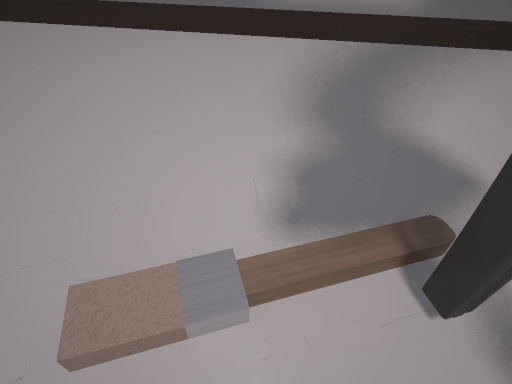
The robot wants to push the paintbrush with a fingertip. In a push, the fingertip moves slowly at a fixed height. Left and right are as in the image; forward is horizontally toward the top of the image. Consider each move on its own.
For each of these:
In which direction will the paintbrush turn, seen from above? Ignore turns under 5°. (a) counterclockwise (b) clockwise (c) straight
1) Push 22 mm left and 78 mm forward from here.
a
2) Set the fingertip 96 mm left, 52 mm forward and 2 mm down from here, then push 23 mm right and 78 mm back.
a
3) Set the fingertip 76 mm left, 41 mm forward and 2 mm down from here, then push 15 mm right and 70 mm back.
b
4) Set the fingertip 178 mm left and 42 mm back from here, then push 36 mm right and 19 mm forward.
c
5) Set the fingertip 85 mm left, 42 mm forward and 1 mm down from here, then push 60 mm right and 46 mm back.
b
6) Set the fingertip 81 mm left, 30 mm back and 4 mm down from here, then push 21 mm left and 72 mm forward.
b
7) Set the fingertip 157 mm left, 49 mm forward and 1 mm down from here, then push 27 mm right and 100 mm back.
a
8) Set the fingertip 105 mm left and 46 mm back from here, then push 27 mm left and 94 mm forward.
b
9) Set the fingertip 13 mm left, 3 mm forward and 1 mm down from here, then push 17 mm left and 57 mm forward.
a
